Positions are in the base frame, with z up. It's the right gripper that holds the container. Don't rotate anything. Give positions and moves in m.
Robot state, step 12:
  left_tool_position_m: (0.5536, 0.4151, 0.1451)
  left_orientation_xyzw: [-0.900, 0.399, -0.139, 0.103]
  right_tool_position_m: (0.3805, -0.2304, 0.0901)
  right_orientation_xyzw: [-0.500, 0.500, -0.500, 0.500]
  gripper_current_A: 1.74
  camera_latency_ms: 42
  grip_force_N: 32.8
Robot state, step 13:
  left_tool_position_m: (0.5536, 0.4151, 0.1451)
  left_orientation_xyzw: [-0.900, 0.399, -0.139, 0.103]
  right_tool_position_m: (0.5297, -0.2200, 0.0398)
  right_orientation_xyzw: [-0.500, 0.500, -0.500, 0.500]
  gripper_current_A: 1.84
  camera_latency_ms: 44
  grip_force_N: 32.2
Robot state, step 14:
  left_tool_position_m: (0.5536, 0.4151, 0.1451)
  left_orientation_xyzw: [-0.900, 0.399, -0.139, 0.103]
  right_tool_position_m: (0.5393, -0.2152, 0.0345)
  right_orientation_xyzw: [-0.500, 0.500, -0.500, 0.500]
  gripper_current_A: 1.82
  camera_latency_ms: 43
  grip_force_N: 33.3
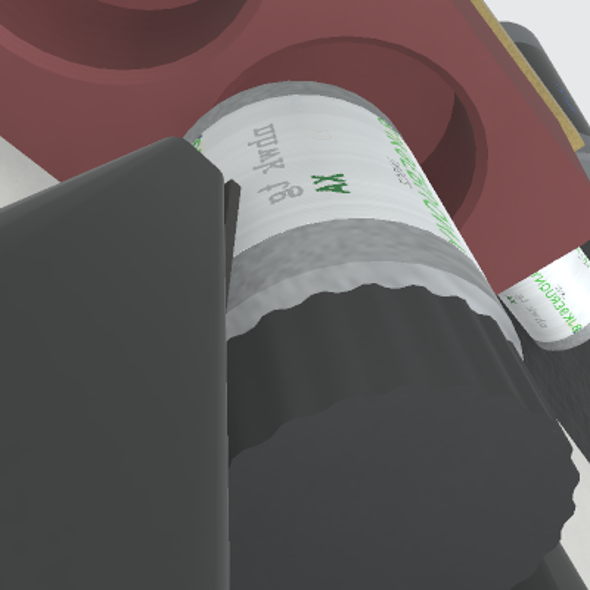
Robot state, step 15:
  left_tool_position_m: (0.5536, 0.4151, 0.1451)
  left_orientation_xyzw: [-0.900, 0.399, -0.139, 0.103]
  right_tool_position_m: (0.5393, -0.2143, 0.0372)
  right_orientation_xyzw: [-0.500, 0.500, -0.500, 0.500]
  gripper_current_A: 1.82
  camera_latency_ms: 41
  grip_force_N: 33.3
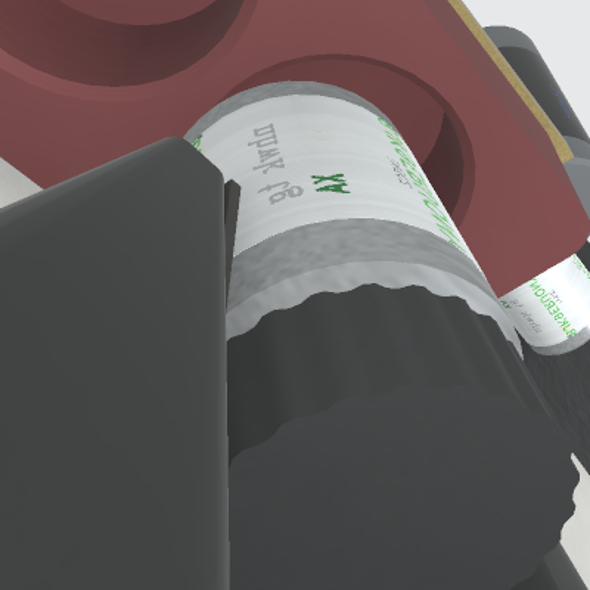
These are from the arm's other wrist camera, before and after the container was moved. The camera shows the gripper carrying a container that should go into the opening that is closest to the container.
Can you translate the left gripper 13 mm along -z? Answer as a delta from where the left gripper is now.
(0.0000, 0.0000, -0.0130)
